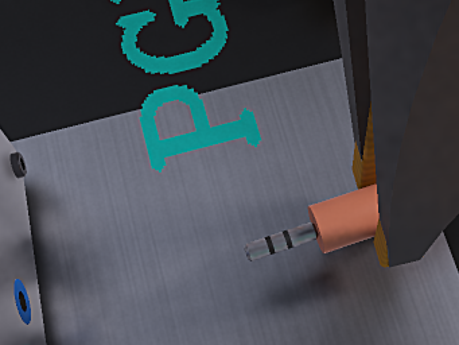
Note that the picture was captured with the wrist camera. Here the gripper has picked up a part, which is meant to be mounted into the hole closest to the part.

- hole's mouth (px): (22, 301)
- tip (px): (246, 253)
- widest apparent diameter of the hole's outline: 21 px
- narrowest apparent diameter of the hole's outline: 6 px
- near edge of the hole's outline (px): (19, 302)
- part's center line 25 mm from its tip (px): (370, 211)
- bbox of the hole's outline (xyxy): [18, 291, 26, 312]
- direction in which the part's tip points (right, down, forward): [-0.94, 0.32, -0.11]
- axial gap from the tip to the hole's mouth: 41.5 mm
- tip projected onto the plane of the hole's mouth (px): (25, 305)
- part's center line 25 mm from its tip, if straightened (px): (374, 223)
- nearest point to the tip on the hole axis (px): (245, 249)

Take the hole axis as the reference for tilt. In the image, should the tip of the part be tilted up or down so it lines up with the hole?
up

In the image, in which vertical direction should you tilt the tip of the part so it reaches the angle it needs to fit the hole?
Up

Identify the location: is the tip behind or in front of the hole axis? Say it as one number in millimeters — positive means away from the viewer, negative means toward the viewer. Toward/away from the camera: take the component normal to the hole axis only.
1.0
